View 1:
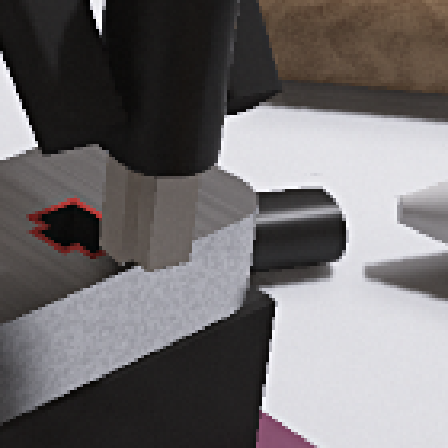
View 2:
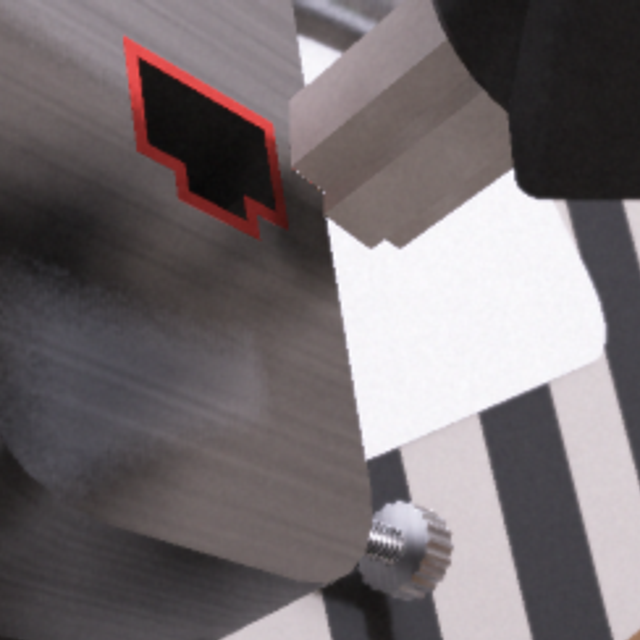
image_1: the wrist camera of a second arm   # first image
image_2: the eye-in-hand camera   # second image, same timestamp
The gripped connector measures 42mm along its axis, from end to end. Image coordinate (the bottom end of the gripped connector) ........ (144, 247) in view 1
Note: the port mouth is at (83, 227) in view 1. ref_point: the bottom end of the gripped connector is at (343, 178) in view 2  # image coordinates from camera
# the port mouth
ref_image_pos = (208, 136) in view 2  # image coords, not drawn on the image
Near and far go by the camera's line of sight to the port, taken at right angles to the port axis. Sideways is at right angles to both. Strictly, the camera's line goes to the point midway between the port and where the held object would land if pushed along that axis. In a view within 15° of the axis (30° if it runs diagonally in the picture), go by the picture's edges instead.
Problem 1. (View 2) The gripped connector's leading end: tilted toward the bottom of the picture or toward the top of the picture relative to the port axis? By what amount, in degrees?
down, 1.1°
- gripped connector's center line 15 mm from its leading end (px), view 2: (505, 50)
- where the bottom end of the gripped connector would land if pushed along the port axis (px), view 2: (321, 195)
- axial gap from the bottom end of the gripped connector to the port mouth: 2 mm
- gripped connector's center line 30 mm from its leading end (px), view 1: (166, 41)
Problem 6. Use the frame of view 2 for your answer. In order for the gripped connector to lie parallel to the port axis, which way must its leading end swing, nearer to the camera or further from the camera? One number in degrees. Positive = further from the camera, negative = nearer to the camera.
1.0
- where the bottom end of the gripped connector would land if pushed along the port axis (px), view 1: (143, 262)
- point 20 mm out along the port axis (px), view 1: (90, 100)
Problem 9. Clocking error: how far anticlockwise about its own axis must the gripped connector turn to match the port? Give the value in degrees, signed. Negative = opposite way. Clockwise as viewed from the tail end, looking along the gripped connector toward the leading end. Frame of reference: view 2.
10.9
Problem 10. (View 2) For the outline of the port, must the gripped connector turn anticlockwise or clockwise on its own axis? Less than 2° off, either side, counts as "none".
anticlockwise
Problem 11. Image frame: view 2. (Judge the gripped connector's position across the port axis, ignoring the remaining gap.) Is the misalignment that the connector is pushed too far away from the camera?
Yes
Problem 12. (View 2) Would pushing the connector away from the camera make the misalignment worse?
Yes
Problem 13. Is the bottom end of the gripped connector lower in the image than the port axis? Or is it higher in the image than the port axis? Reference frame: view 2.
lower
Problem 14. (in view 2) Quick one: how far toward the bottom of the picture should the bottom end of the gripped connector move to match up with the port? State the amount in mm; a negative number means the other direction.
-8
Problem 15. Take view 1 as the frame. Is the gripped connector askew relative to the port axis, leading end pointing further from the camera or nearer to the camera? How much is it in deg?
nearer, 1.1°
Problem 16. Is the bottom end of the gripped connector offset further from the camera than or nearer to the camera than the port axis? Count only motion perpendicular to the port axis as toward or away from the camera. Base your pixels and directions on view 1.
nearer
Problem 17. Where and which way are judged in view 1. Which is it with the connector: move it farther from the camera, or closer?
Move it farther from the camera, 8 mm.
